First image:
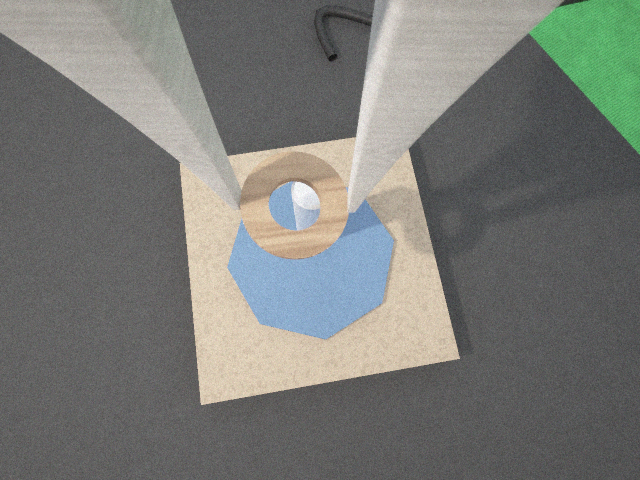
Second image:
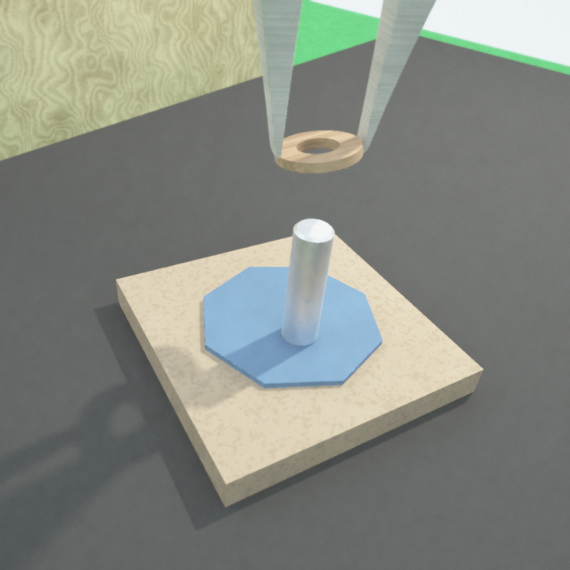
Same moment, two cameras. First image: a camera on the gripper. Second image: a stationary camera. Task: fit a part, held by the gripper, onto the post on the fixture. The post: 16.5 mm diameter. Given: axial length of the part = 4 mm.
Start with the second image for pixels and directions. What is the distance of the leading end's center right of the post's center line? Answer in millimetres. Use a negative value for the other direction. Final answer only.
-2.3
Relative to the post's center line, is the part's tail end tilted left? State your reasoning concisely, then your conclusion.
Leading end at (318, 156)
10 mm back along its center line: (317, 131)
If it were straight, that would be at (321, 131)
The difference has a component of 4.6 px left
At about 2.6 px/mm, that's 4.6 / 2.6 = 1.8 mm
Its tail end leans asin(1.8 / 10) = 10° that way, so its leading end points right
Answer: yes
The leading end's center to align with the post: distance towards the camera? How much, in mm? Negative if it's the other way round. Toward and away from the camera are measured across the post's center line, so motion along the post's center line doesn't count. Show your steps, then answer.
The second image: leading end at (318, 156), post at (314, 228)
The first image: leading end at (294, 206), post at (312, 188)
Let g be the gap along the axis, d the offset away from the second image's camera, and s the offset to the right in the second image
s ≈ -2.3 mm
In the second image it looks 28.2 mm out along the axis: 0.85 g + 0.52 d = 28.2
In the first image it looks -5.8 mm out along the axis: 0.38 g - 0.81 d + 0.44 s = -5.8
Solving: g = 23.0 mm, d = 16.7 mm
Answer: 16.7
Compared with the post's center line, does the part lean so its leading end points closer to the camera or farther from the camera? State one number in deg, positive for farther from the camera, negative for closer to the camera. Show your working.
Leading end at (318, 156)
10 mm back along its center line: (317, 131)
If it were straight, that would be at (321, 131)
The difference has a component of 0.5 px farther from the camera
At about 1.02 px/mm, that's 0.5 / 1.02 = 0.5 mm
Its tail end leans asin(0.5 / 10) = 3° that way, so its leading end points closer to the camera
Answer: -3
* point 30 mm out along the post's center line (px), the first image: (311, 152)
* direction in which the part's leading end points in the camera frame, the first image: [-0.15, 0.13, 0.98]
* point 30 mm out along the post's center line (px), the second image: (324, 158)
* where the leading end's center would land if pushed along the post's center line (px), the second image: (311, 206)
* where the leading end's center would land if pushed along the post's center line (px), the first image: (297, 227)
